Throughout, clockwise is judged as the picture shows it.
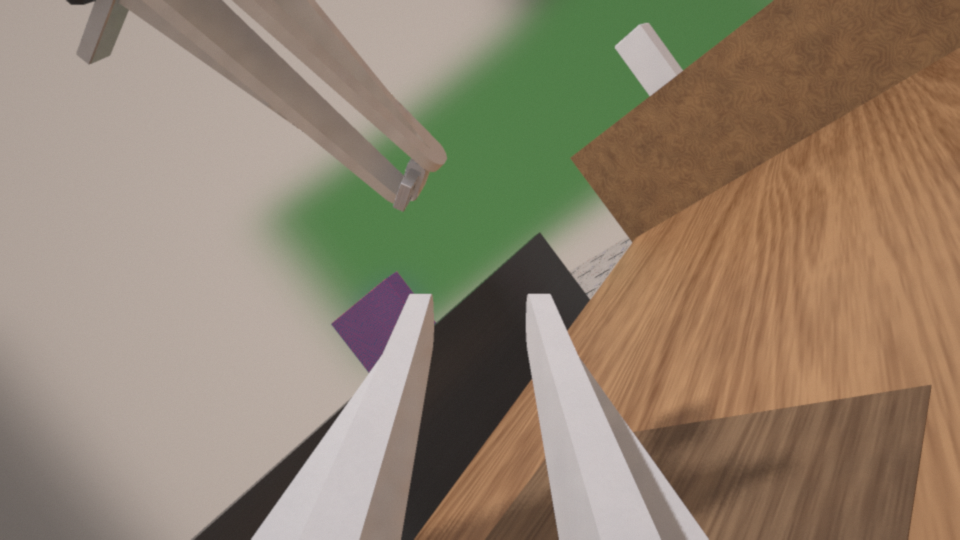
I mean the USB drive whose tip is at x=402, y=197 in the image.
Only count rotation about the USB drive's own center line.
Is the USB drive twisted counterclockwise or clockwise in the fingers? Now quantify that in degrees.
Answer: Counterclockwise, 23 degrees
